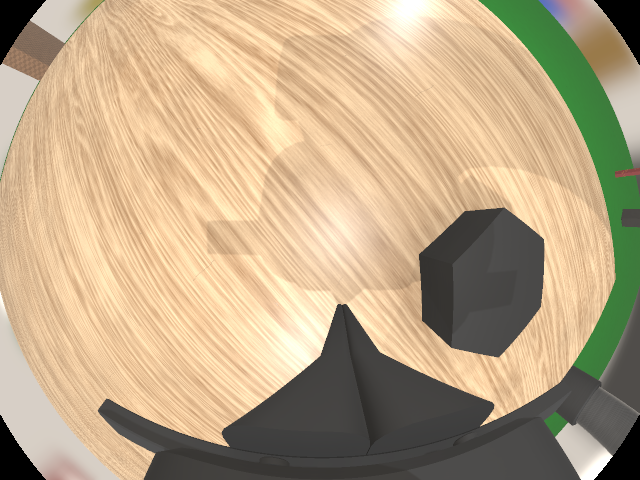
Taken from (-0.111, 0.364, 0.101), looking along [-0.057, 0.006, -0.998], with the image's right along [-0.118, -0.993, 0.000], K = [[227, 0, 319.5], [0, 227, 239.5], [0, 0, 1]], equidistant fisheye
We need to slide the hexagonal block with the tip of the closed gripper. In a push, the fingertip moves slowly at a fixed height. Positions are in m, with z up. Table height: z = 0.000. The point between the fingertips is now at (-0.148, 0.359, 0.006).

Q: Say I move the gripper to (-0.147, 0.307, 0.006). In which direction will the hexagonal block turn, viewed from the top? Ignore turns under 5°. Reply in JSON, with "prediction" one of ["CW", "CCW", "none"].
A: {"prediction": "none"}

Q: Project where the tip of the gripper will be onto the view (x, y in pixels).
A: (445, 289)

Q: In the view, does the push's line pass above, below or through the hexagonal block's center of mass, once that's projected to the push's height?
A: Through it
